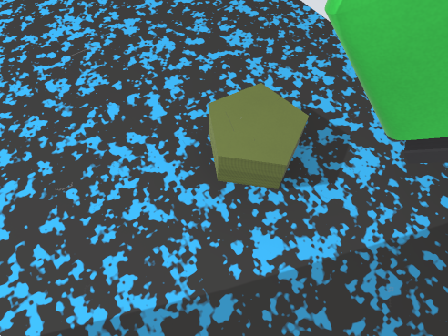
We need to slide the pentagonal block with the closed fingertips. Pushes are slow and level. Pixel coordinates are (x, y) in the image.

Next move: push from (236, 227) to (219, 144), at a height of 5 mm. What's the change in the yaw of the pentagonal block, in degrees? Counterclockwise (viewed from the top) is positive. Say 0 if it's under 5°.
-48

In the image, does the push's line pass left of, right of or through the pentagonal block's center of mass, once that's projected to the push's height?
Left of it

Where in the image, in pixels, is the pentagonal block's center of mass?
(253, 137)
